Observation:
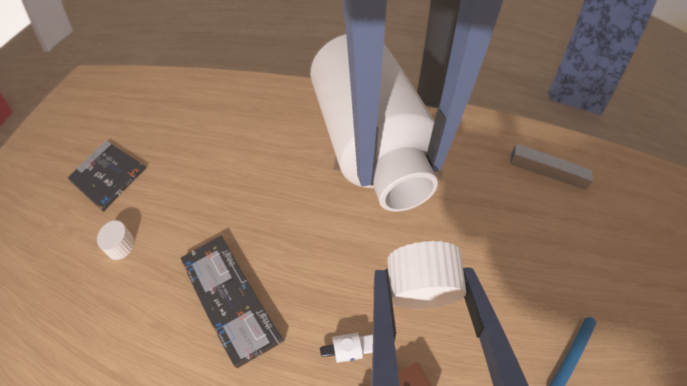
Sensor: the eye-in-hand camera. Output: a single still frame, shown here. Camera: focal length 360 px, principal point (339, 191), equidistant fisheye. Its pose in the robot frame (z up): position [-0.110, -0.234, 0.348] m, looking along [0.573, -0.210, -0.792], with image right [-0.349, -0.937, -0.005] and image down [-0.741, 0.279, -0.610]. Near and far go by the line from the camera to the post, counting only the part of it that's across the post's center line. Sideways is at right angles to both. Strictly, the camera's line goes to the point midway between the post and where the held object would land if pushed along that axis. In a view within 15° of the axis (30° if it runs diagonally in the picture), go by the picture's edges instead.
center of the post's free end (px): (409, 193)
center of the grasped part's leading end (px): (424, 257)
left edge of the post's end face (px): (382, 205)
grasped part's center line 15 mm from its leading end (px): (426, 285)
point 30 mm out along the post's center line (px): (431, 244)
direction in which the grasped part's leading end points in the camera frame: [0.01, -0.83, 0.55]
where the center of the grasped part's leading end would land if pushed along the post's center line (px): (405, 210)
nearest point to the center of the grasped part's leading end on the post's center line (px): (430, 243)
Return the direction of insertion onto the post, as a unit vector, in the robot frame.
[0.99, -0.11, 0.03]
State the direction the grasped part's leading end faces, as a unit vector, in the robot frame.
[0.93, -0.36, 0.07]
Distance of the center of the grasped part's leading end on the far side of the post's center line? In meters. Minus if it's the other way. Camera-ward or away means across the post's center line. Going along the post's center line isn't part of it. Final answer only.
0.014
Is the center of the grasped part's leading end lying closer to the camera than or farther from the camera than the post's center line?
farther
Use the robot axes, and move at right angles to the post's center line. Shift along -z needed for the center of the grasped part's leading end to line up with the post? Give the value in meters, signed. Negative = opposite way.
-0.015
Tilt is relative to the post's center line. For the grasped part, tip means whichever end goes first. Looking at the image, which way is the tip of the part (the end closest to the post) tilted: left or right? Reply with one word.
right
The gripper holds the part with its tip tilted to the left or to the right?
The tip is tilted to the right.
